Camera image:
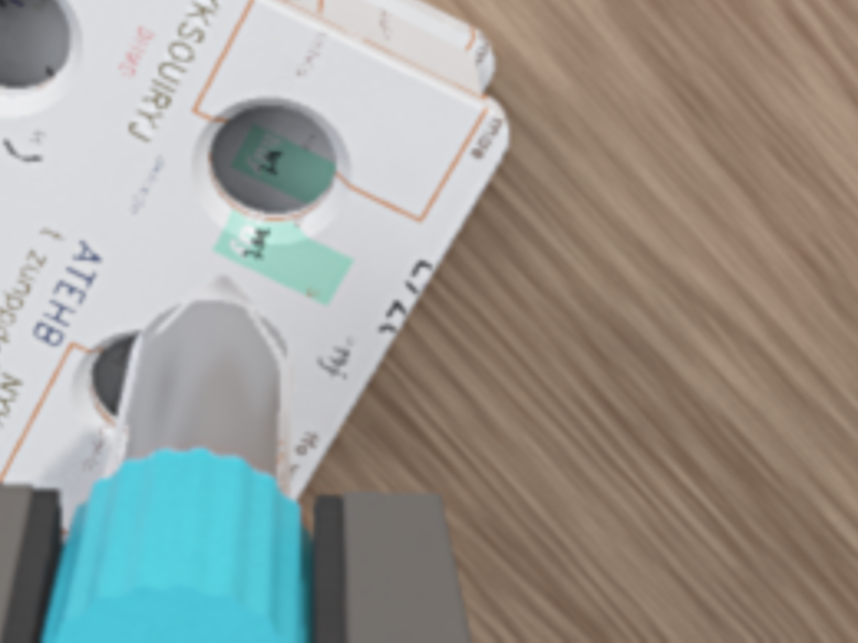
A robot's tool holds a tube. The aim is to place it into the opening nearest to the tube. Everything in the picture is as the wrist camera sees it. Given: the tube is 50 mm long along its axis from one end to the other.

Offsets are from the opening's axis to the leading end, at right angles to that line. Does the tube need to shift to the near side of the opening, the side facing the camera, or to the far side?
near
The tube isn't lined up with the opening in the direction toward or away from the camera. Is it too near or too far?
Too far
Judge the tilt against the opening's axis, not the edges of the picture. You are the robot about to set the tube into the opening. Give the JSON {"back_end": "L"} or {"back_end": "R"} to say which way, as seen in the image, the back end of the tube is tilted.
{"back_end": "R"}
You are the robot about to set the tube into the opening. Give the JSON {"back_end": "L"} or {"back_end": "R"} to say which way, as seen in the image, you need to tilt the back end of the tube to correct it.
{"back_end": "L"}
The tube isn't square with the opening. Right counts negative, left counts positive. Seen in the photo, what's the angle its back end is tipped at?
-2°
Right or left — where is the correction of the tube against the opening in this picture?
Right
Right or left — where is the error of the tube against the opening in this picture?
Left
